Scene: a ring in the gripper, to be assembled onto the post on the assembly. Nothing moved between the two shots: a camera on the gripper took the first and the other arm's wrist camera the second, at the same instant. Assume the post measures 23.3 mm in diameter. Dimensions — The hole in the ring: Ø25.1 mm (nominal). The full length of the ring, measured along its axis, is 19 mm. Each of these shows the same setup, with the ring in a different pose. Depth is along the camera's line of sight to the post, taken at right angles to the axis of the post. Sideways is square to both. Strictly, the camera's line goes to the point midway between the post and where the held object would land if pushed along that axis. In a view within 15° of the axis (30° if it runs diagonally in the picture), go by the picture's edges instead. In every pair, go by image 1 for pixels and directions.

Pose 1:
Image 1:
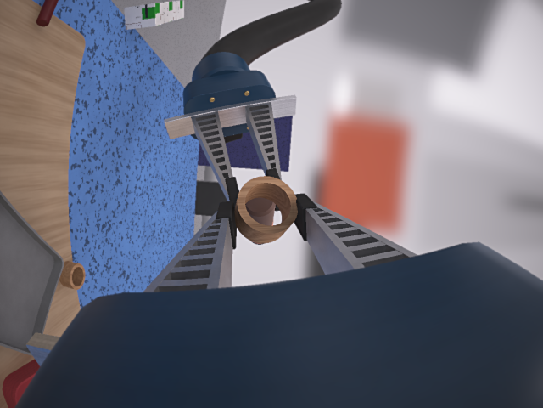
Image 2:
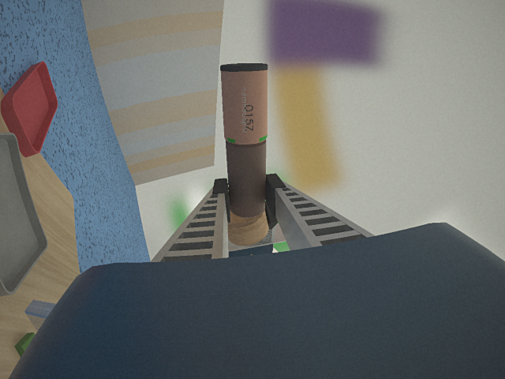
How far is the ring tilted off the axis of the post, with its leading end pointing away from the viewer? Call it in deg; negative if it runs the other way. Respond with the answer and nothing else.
-4

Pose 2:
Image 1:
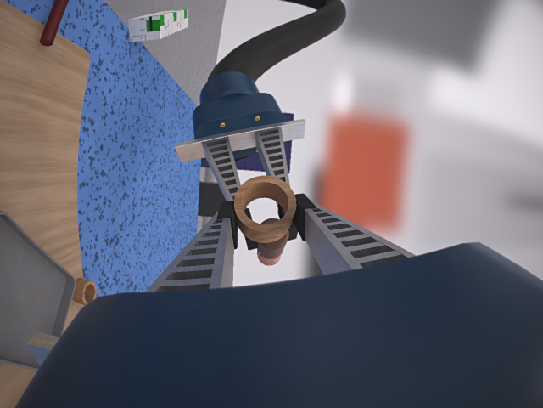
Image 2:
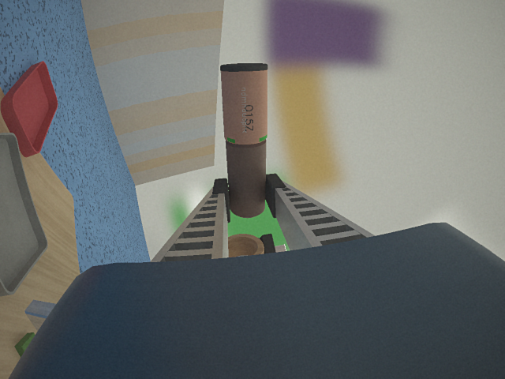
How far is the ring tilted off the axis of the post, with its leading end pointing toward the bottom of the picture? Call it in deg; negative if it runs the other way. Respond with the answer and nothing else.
5

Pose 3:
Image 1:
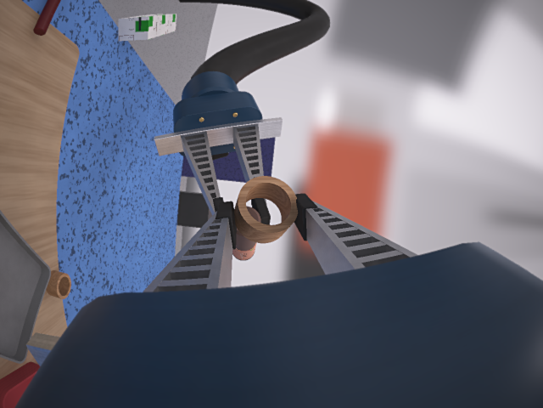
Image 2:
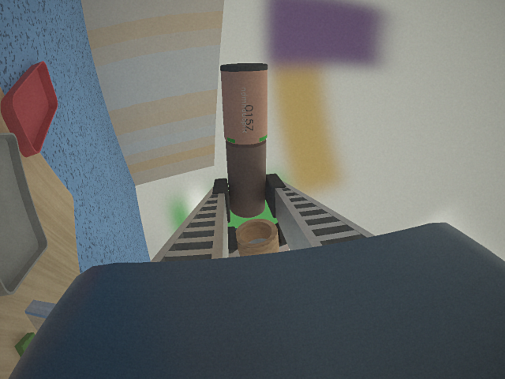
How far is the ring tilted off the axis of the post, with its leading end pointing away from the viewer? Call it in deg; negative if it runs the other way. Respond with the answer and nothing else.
-3

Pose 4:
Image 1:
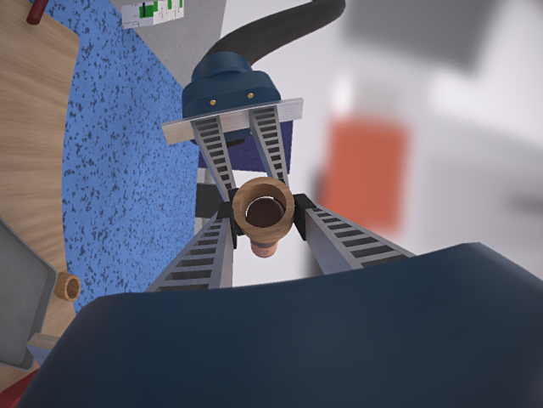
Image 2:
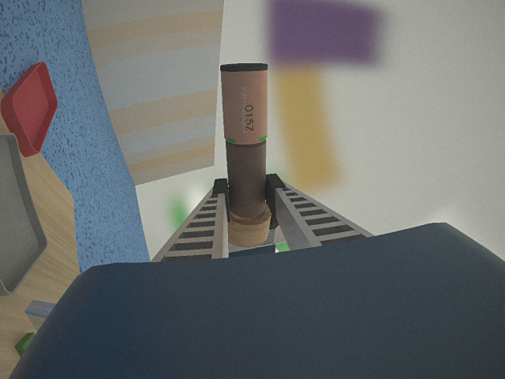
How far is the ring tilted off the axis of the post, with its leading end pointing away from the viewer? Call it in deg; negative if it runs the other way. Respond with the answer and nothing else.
1

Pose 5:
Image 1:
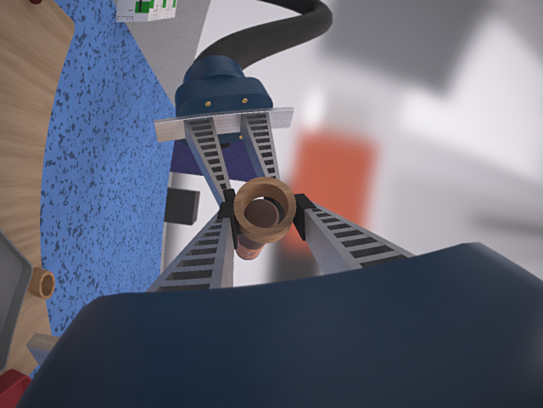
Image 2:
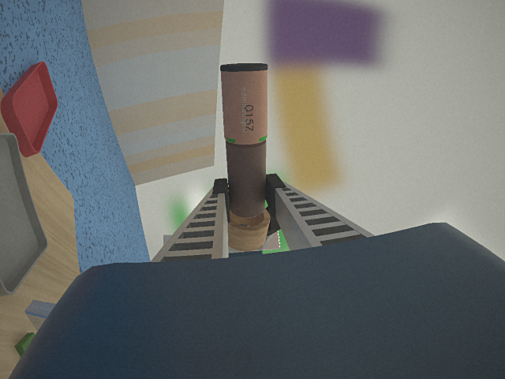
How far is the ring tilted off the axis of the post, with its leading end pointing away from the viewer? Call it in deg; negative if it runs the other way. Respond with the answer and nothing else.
5

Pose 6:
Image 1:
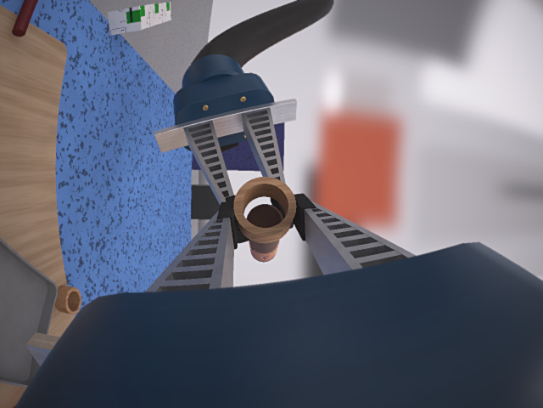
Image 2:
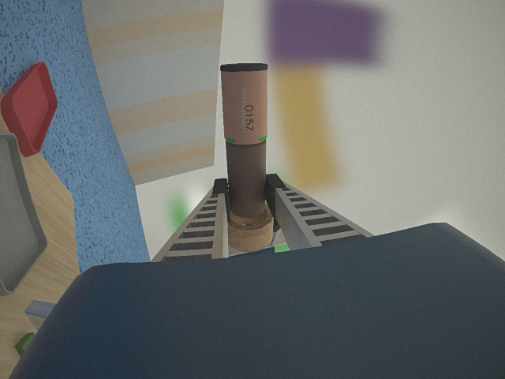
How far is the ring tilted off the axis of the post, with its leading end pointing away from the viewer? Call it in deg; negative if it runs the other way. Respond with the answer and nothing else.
0
